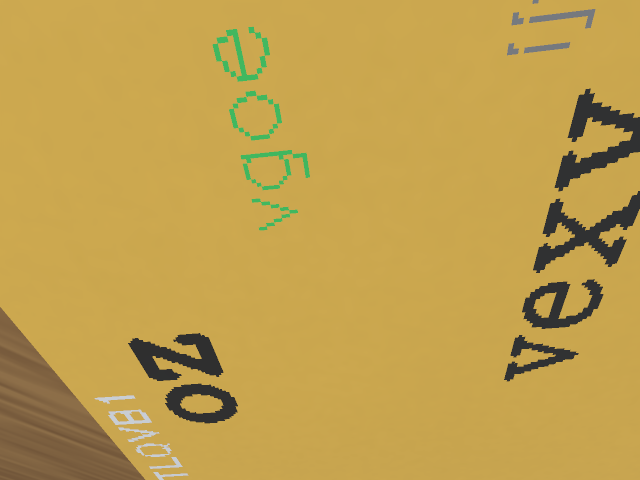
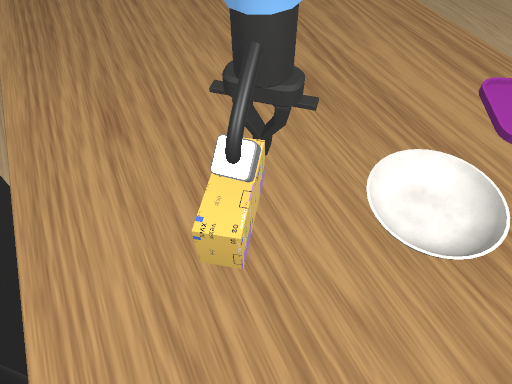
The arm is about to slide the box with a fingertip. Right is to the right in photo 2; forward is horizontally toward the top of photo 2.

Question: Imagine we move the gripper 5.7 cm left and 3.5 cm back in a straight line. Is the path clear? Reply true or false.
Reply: false
